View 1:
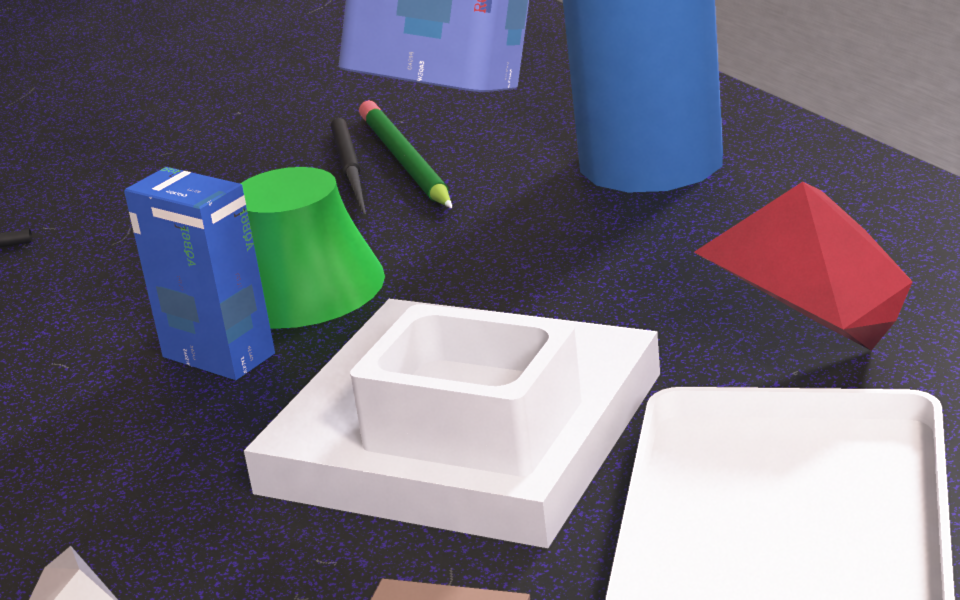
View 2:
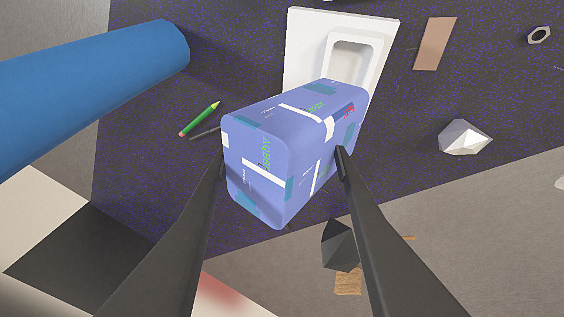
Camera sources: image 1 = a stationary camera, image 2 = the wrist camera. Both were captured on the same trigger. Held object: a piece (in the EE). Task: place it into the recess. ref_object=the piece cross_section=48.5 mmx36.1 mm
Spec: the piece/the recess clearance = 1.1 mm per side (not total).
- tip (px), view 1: (428, 78)
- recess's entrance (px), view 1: (463, 349)
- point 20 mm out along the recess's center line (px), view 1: (456, 296)
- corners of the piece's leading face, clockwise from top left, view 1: (333, 68), (382, 65), (520, 88), (479, 92)
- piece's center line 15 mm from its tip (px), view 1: (434, 29)
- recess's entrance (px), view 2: (347, 70)
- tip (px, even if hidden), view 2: (334, 119)
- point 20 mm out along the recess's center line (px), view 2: (345, 77)
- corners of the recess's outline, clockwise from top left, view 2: (333, 39), (376, 45), (359, 97), (323, 90)
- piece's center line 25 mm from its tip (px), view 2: (315, 132)
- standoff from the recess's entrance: 95.5 mm
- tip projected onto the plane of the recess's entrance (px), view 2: (347, 70)
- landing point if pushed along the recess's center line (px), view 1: (464, 349)

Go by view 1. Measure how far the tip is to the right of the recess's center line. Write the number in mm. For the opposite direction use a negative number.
0.4

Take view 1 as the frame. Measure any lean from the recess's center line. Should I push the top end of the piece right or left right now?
Left

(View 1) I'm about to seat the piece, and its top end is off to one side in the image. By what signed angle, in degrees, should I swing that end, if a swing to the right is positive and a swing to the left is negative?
-15°

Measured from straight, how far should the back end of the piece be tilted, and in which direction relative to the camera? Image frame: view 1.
16°, toward the camera

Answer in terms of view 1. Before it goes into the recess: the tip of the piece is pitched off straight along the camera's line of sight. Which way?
Toward the lens

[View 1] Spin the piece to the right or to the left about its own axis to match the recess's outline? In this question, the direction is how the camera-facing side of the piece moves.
left

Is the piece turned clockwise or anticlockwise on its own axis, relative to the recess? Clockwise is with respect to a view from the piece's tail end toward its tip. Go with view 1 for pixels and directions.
anticlockwise

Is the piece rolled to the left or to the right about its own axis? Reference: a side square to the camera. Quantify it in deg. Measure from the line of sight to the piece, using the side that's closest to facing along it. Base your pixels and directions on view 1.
23 deg left

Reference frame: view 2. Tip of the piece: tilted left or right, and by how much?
Right by 20°

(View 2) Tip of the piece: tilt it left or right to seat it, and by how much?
Left by 20°
